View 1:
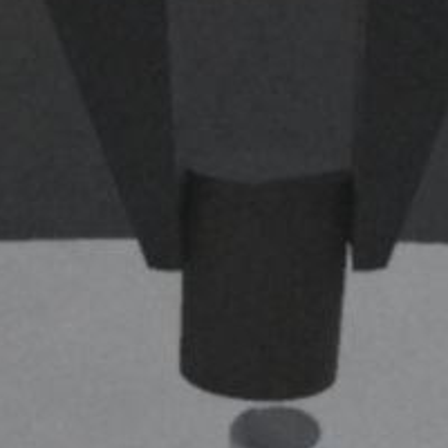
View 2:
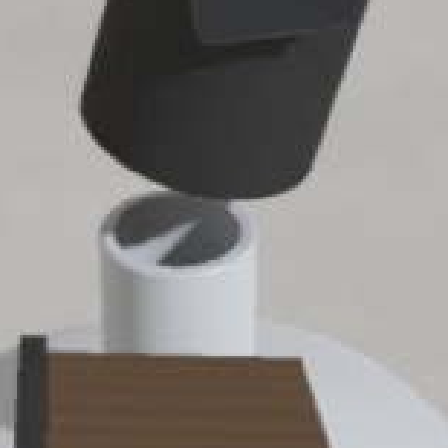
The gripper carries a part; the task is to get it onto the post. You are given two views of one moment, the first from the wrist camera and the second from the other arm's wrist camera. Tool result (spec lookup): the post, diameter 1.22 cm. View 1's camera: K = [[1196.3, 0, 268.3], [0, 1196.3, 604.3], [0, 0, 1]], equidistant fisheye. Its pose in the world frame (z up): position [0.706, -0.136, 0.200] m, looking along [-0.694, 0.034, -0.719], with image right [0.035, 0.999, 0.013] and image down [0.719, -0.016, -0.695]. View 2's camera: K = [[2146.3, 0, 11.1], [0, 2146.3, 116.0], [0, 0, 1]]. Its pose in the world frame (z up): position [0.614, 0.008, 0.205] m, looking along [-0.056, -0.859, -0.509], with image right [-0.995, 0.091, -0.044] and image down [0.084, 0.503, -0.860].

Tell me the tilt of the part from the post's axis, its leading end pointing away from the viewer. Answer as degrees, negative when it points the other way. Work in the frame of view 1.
-14.2
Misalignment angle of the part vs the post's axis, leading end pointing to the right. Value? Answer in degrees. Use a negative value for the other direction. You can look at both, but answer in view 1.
-2.6
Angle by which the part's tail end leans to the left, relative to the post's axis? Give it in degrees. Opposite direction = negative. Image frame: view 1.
-2.6
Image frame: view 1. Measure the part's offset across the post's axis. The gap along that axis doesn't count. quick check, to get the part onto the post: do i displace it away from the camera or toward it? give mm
toward the camera, 1.8 mm
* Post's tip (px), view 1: (279, 431)
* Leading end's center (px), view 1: (257, 373)
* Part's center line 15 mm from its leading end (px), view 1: (265, 250)
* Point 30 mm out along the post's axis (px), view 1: (284, 207)
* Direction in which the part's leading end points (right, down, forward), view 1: [-0.06, 0.85, 0.53]
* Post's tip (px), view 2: (177, 230)
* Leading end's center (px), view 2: (196, 131)
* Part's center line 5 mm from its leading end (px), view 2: (212, 77)
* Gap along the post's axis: 7.2 mm
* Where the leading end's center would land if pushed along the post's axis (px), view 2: (196, 209)
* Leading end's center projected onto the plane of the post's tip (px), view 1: (257, 421)
